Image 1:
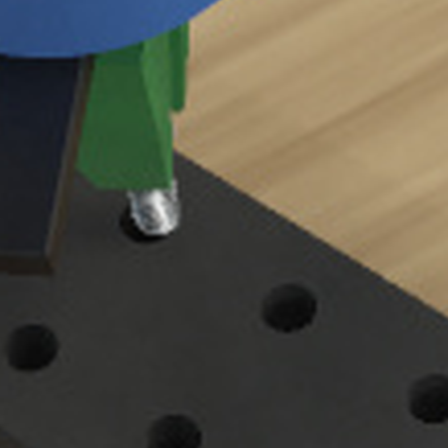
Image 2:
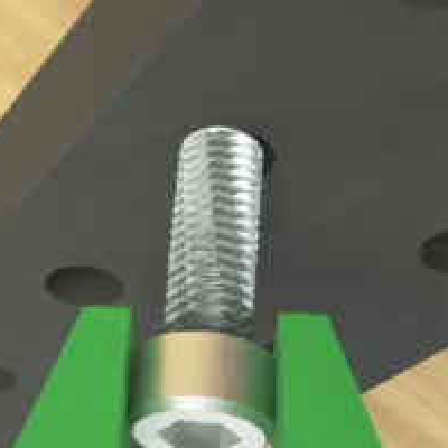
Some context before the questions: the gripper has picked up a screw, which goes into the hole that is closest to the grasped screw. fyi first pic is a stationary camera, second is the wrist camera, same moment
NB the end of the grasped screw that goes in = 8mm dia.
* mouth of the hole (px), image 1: (147, 220)
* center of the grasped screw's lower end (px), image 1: (158, 217)
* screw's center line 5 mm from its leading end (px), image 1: (154, 199)
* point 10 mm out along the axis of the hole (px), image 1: (138, 186)
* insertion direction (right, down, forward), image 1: [0.05, 0.45, 0.89]
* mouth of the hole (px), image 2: (226, 158)
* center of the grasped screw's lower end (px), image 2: (221, 149)
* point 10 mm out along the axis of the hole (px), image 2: (225, 246)
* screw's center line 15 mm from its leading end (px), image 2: (210, 285)
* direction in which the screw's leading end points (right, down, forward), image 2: [0.07, -0.82, 0.57]
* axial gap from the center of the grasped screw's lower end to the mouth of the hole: 0 mm
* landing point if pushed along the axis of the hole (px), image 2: (221, 146)
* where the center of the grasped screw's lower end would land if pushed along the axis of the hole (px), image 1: (159, 218)
